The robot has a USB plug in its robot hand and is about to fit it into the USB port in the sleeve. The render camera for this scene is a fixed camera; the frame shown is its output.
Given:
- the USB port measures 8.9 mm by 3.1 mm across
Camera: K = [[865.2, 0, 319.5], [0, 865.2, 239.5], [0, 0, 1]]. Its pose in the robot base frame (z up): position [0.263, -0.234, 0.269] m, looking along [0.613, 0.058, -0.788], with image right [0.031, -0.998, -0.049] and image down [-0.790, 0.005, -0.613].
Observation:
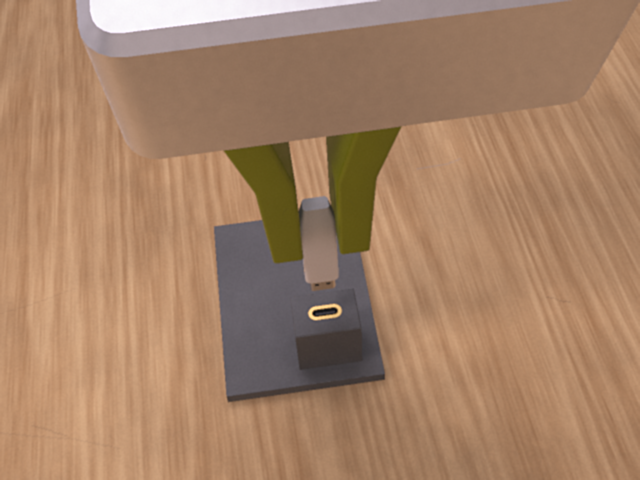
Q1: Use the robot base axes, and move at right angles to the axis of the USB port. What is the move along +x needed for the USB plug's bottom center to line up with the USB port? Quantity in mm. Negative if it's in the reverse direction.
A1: 0.0

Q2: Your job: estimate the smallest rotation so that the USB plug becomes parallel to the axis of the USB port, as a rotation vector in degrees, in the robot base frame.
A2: [0, 0, 0]

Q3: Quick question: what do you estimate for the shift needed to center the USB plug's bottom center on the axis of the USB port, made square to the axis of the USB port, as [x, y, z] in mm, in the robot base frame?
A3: [0.0, -0.1, 0.0]

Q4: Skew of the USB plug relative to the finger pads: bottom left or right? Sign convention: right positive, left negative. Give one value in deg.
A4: 0.3

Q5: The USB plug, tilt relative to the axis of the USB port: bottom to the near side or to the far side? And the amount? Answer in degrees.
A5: 0.0 deg

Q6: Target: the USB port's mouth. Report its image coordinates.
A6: (325, 312)

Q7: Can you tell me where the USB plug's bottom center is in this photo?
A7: (322, 286)

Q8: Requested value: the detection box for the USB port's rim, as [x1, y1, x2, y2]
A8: [311, 307, 338, 317]

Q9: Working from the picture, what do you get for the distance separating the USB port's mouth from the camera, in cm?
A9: 29.0 cm

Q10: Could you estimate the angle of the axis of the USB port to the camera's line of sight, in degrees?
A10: 33.2 deg

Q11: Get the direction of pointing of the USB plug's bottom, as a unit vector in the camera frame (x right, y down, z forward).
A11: [0.05, 0.61, 0.79]

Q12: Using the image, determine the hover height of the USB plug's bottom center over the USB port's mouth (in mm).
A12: 14.7 mm

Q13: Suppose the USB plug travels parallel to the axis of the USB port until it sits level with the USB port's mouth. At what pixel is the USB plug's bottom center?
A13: (324, 312)
